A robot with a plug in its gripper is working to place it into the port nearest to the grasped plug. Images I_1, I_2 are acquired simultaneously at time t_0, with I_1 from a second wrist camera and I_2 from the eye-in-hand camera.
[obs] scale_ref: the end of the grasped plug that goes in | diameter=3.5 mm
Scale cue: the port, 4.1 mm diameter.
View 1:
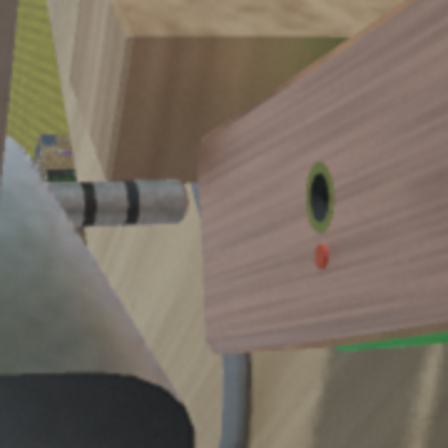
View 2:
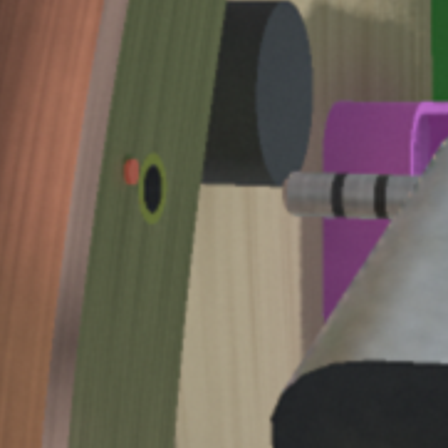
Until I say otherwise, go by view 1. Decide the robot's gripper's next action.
It's lined up and straight, so push it straight in.
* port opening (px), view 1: [319, 197]
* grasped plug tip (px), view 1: [183, 201]
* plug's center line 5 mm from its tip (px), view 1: [124, 203]
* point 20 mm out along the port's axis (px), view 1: [86, 203]
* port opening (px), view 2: [152, 188]
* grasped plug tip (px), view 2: [287, 193]
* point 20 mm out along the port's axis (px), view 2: [383, 197]
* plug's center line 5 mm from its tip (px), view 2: [346, 195]
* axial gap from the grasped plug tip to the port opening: 12.0 mm
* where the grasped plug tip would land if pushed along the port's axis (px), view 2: [152, 188]
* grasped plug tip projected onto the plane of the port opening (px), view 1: [319, 197]
